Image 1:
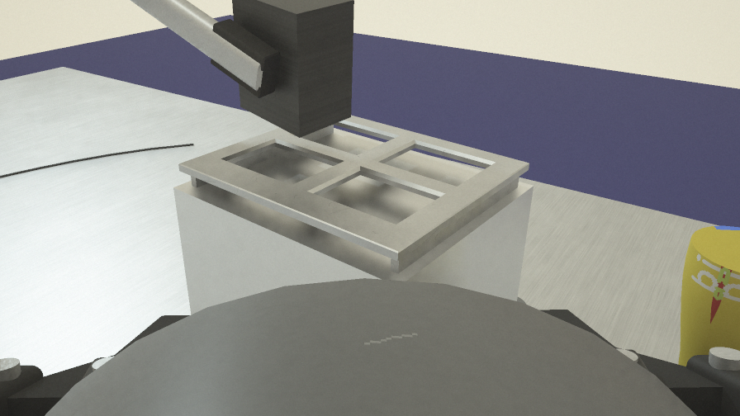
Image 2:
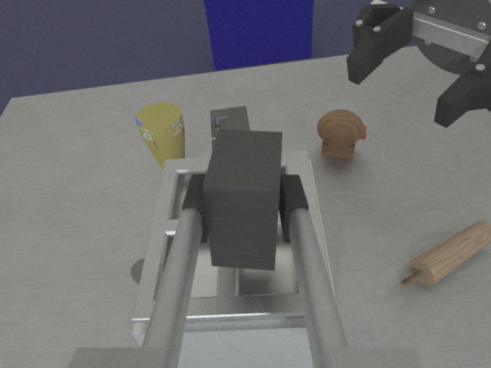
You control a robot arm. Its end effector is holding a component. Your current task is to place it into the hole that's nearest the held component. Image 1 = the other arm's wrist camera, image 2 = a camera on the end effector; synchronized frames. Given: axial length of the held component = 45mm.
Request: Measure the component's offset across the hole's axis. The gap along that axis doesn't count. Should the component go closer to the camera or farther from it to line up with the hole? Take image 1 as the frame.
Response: Closer

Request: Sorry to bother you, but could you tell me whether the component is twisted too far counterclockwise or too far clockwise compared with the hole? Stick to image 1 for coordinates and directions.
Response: Clockwise

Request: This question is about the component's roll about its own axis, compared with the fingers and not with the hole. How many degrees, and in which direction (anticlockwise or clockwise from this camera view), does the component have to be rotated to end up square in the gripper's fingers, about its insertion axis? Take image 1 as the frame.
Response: 6°, anticlockwise

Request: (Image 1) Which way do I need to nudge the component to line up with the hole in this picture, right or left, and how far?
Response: Left, 5.8 mm

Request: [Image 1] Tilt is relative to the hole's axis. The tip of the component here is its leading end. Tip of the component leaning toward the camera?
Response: No

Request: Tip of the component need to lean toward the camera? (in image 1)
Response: Yes

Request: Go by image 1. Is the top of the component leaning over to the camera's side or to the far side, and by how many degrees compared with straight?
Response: To the camera's side, 7 degrees.
